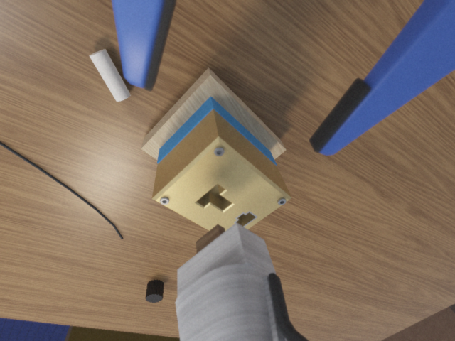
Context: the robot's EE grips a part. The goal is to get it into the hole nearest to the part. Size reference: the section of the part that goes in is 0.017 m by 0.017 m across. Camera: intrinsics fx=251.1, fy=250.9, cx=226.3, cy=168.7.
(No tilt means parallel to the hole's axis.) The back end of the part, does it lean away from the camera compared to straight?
No
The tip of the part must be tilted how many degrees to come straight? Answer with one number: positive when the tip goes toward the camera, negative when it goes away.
+2°
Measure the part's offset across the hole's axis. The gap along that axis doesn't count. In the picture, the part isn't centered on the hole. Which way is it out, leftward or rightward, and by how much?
Leftward, 2.5 mm
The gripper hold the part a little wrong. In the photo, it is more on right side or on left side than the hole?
Left side
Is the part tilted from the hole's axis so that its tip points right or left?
left
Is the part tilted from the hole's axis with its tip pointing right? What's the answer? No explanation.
no
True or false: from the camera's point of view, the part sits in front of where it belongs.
False
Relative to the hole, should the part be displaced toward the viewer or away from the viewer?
Toward the viewer
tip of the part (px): [217, 238]
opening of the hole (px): [217, 201]
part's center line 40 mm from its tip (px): [229, 313]
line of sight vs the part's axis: 50°
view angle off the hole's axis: 44°
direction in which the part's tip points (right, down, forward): [-0.15, -0.56, 0.81]
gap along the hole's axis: 25.6 mm
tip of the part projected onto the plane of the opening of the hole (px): [214, 205]
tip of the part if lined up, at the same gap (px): [222, 233]
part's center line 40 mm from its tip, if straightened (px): [226, 315]
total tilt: 3°
